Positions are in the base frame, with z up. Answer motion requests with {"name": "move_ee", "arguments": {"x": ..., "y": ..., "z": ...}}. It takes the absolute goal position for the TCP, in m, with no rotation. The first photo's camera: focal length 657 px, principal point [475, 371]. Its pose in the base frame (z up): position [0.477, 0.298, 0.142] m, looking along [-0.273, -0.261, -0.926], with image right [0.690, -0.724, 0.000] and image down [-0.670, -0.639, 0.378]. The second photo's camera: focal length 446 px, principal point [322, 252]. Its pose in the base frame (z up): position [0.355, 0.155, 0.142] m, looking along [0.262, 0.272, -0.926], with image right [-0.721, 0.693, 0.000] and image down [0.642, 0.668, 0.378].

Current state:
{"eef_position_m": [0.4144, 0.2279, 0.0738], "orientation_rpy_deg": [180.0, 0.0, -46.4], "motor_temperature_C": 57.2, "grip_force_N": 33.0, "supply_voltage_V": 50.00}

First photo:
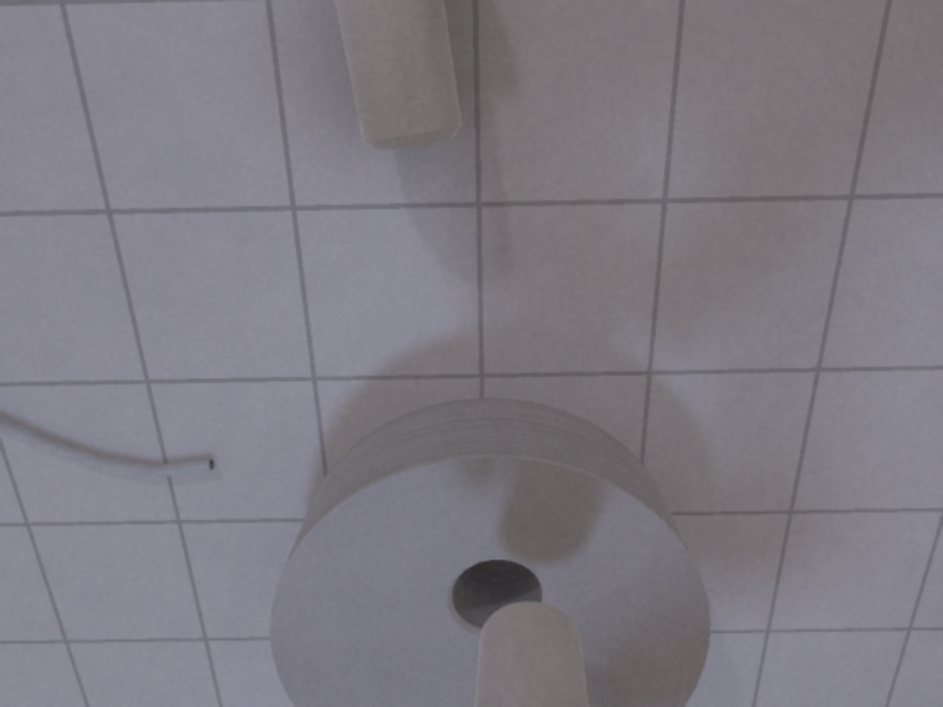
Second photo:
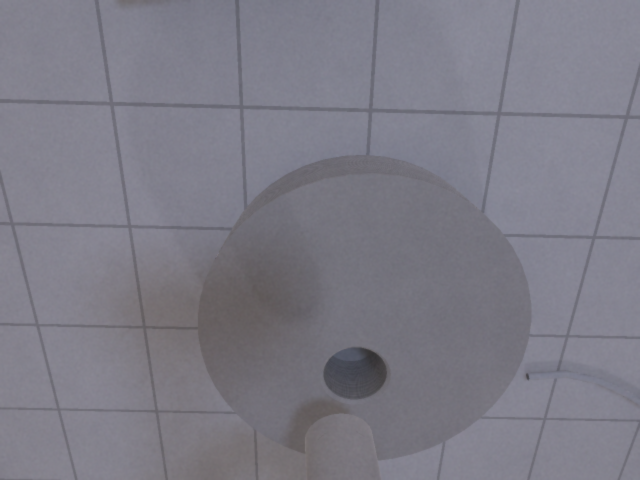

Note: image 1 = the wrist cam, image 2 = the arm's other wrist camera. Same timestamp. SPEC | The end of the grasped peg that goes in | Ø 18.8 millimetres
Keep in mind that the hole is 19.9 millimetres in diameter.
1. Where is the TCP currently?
[0.4144, 0.2279, 0.0738]

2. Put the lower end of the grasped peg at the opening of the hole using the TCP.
{"name": "move_ee", "arguments": {"x": 0.4058, "y": 0.2274, "z": 0.0567}}
